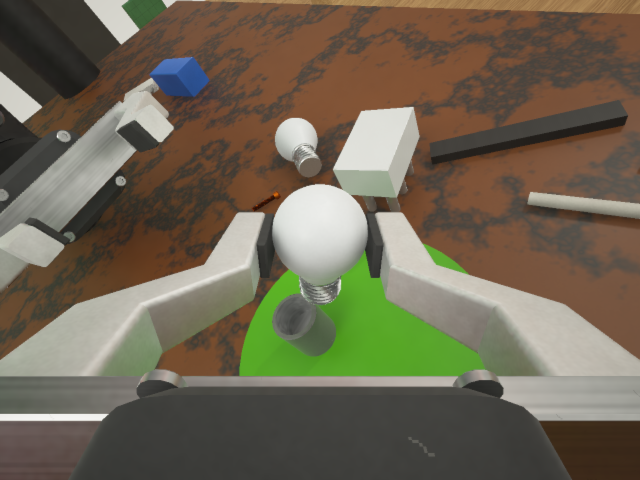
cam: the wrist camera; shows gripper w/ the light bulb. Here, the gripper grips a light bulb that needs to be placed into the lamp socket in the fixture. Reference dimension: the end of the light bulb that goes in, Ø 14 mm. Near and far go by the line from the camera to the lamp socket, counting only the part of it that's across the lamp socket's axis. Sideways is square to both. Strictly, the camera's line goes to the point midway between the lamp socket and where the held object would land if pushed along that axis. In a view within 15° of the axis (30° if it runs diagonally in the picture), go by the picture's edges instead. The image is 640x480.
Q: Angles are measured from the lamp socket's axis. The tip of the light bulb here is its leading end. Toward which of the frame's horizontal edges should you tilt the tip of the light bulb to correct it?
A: Toward the top edge

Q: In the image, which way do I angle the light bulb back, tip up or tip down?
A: Tip up

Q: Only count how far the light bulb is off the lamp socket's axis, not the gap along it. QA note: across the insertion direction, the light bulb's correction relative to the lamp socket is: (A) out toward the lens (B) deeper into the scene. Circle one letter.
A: B

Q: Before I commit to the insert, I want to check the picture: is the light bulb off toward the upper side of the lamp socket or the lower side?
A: It's off toward the upper side in the picture.

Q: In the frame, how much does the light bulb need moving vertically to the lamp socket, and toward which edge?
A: 13.4 mm, toward the bottom edge

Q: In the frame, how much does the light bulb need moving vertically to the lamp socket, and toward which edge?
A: 13.4 mm, toward the bottom edge

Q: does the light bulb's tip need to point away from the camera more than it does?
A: no

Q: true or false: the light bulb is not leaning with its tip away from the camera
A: false

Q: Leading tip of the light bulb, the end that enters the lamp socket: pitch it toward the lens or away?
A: Toward the lens
